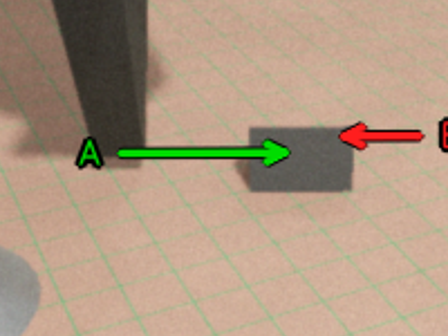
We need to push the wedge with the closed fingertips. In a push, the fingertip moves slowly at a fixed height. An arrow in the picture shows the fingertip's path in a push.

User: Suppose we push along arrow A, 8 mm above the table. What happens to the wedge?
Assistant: It slides along with almost no turn.

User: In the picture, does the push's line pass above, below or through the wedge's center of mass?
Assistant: Through it

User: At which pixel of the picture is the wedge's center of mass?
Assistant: (301, 151)

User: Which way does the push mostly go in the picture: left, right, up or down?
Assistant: right

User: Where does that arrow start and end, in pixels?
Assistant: From (121, 153) to (284, 152)
